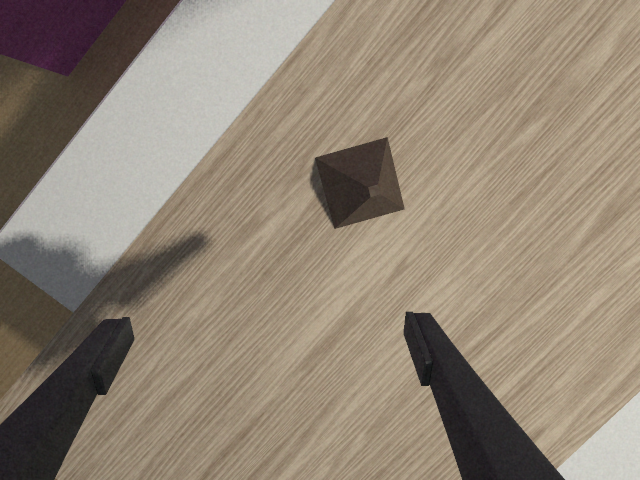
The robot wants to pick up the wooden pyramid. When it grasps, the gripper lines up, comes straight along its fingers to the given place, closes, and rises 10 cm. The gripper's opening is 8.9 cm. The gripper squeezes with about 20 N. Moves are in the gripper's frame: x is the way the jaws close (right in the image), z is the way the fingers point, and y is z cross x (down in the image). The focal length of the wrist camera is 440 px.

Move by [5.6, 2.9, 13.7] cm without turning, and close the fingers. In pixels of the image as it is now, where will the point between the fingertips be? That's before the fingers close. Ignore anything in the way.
[371, 229]

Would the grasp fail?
Yes.

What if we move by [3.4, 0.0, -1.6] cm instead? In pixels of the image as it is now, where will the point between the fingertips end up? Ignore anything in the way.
[381, 355]

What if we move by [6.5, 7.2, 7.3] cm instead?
[399, 347]

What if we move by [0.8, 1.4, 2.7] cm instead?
[295, 311]

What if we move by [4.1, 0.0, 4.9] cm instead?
[370, 253]
